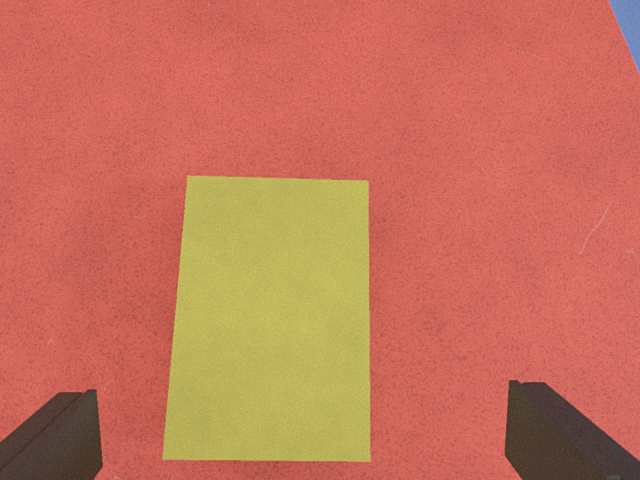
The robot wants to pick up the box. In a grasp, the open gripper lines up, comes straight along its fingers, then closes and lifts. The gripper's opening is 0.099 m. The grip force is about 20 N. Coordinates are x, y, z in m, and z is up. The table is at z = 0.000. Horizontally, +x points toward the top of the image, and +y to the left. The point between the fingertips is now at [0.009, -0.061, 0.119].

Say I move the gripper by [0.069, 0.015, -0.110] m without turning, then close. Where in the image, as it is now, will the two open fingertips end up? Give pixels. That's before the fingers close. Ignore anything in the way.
[185, 240] and [370, 238]

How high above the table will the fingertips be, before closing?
0.008 m

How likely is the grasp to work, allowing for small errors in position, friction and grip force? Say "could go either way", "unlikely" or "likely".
likely
